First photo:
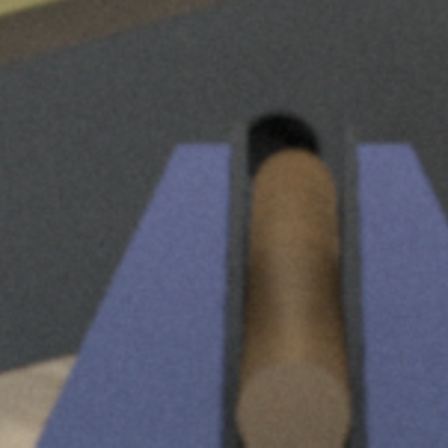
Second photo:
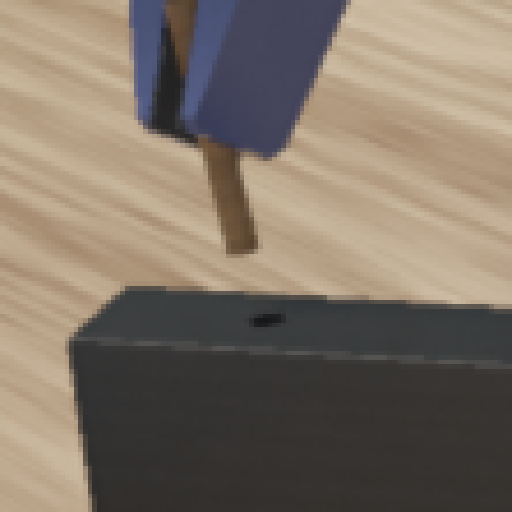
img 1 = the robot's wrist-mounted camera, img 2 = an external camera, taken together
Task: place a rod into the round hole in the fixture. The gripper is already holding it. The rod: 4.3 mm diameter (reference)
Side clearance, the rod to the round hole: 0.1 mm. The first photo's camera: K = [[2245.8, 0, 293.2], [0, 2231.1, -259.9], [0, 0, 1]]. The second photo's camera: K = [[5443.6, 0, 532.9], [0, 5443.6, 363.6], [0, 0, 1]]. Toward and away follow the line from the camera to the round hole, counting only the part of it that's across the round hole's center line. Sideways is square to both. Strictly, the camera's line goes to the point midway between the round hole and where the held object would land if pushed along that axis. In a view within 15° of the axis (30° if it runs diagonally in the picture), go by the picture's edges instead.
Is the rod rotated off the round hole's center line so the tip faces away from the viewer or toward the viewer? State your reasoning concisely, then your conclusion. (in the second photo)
If it were straight, the rod would be seen about 69° from end-on
It's seen about 74° from end-on
Its rear end leans 74 - 69 = 5° away from the viewer, so its tip points toward the viewer
Answer: toward
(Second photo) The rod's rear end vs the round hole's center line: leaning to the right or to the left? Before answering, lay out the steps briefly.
Tip at (243, 250)
30 mm back along its center line: (186, 22)
If it were straight, that would be at (213, 24)
The difference has a component of 27.0 px to the left
At about 8.17 px/mm, that's 27.0 / 8.17 = 3.3 mm
Its rear end leans asin(3.3 / 30) = 6° that way, so its tip points to the right
Answer: left
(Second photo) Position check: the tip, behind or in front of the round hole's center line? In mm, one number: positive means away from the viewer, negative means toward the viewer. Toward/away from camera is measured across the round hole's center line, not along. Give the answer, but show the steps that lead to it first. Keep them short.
The second photo: tip at (243, 250), round hole at (267, 318)
The first photo: tip at (293, 190), round hole at (278, 155)
Let g be the gap along the axis, d the offset away from the second photo's camera, and s the offset to the right in the second photo
s ≈ -1.9 mm
In the second photo it looks 8.8 mm out along the axis: 0.93 g + 0.38 d = 8.8
In the first photo it looks 1.6 mm across the axis (right is positive): 0.97 d - 0.25 s = 1.6
Solving: g = 9.0 mm, d = 1.2 mm
Answer: 1.2
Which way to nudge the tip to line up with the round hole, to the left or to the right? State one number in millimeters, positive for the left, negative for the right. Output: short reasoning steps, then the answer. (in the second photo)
Tip at (243, 250), round hole at (267, 318)
Gap along the axis ≈ 9.0 mm
Pushed straight in, it lands at (252, 317)
Its miss has a component of 14.9 px to the left
Scale that way ≈ 8.01 px/mm
Offset = 14.9 / 8.01 = 1.9 mm
Answer: -1.9
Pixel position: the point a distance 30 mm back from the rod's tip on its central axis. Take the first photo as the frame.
(293, 388)
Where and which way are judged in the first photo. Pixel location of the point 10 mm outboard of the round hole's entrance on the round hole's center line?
(249, 202)
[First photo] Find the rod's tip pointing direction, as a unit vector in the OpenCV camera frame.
[0.00, -0.06, 1.00]
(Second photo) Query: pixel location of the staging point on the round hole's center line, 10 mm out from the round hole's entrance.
(258, 244)
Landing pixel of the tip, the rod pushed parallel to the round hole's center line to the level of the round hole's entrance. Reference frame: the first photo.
(316, 149)
